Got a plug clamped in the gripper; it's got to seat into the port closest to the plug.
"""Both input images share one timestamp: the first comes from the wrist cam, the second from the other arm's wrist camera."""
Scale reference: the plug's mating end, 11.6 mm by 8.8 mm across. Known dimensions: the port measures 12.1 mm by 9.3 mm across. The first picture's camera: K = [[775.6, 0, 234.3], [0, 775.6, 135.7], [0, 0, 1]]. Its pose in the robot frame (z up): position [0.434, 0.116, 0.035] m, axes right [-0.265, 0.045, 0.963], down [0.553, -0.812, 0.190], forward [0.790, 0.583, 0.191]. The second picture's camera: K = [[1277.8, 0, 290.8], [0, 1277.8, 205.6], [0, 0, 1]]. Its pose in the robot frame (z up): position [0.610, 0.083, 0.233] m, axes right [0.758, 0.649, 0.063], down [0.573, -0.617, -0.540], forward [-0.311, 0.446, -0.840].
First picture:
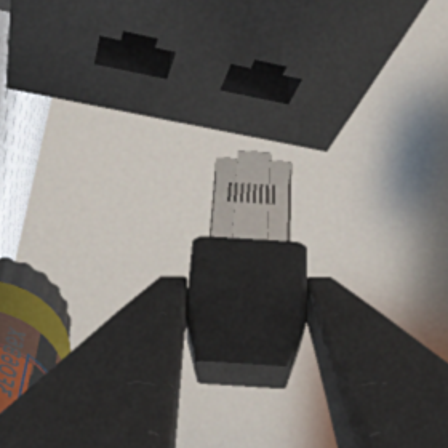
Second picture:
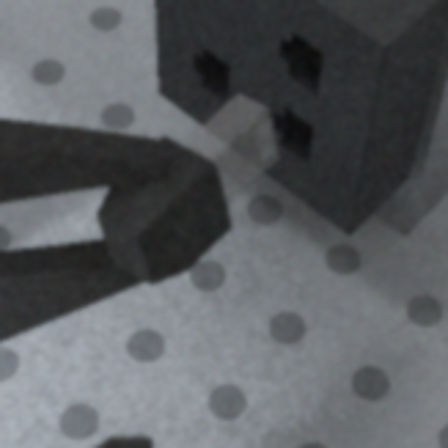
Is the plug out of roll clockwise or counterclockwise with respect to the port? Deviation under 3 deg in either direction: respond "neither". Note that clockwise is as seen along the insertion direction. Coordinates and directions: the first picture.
counterclockwise

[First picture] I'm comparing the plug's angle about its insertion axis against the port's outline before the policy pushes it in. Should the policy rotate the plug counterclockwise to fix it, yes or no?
No.

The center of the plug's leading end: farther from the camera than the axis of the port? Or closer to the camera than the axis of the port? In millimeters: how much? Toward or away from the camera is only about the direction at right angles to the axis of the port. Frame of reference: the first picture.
farther, 3 mm

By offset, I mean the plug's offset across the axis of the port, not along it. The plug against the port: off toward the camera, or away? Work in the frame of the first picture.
away

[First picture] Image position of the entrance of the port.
(260, 84)

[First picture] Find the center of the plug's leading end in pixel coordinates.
(253, 170)

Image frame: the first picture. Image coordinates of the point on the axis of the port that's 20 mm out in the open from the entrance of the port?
(257, 188)

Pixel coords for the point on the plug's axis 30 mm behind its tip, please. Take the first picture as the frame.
(243, 358)

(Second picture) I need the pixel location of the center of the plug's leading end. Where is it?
(259, 125)

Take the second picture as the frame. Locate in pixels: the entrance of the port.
(305, 64)

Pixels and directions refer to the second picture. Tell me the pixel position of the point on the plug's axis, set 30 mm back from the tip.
(134, 240)

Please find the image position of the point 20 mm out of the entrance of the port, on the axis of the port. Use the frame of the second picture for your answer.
(227, 133)

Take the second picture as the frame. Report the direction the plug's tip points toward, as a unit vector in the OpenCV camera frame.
[0.64, -0.63, 0.44]

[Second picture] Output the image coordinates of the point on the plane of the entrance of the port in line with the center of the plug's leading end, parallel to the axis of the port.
(317, 73)

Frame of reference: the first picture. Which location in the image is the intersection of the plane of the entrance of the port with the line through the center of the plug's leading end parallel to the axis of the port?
(255, 94)

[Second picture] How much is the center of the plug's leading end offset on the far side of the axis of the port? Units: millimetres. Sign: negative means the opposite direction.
-1

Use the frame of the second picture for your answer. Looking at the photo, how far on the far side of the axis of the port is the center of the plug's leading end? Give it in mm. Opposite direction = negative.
-1
